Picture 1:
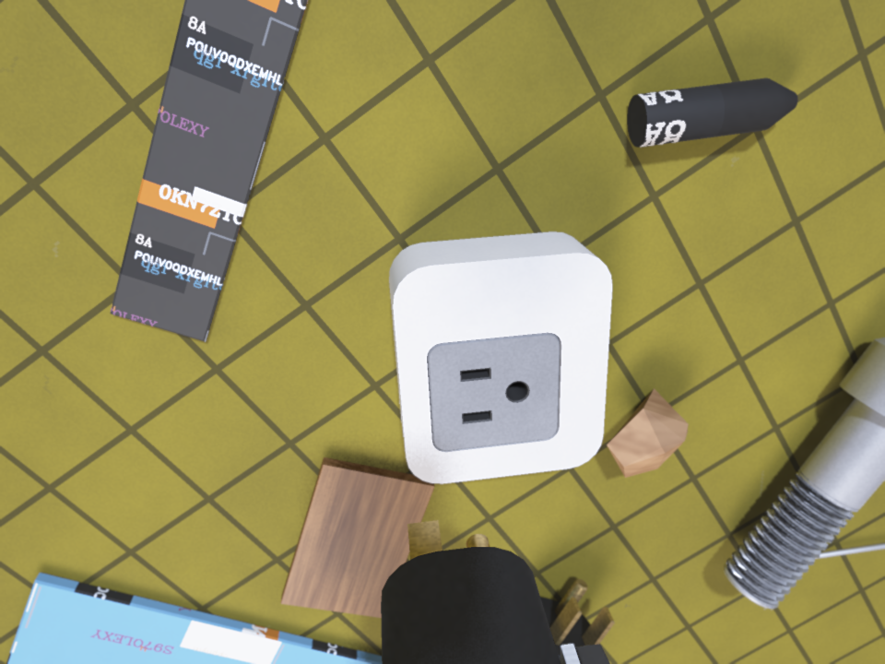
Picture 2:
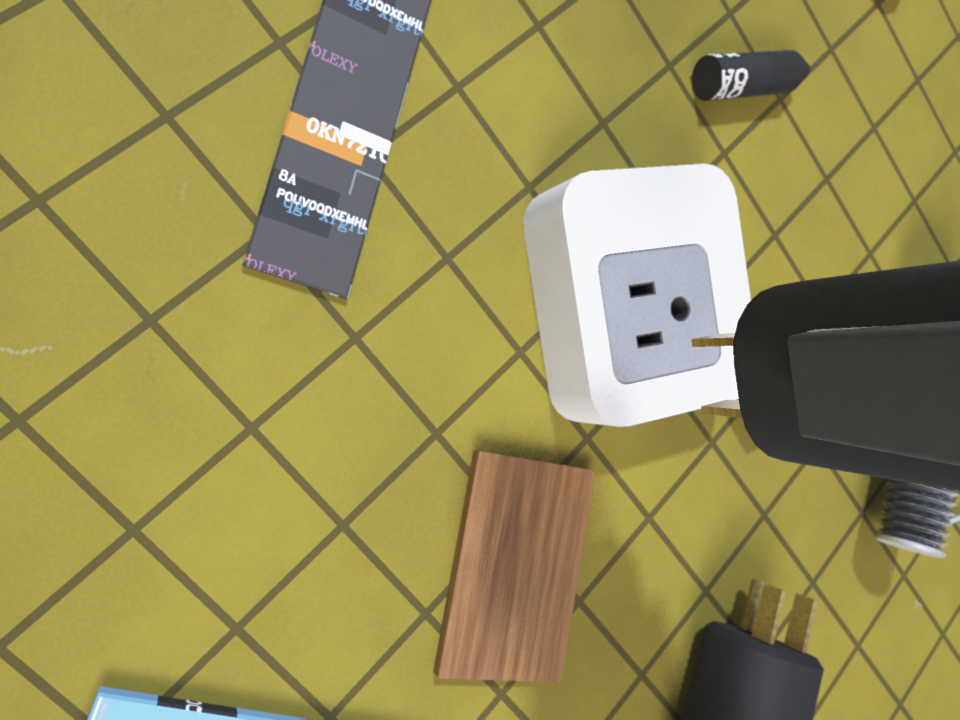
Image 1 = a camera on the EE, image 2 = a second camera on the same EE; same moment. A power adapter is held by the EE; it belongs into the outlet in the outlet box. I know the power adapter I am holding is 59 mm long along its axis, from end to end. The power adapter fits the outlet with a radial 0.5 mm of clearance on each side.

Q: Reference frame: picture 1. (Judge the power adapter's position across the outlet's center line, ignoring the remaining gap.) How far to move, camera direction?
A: 7.7 mm toward the camera.

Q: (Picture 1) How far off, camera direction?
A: 7.7 mm too far from the camera.

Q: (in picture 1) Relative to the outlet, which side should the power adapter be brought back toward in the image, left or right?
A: Right

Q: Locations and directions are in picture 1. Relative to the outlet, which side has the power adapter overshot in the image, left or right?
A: Left

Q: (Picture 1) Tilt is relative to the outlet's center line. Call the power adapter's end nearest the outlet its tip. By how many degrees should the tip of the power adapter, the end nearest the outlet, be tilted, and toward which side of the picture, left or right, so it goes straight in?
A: 2° to the left

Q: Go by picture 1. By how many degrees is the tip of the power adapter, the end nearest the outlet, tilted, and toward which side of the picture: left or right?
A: 2° to the right

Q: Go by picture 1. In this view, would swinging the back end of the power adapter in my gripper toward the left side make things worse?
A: Yes
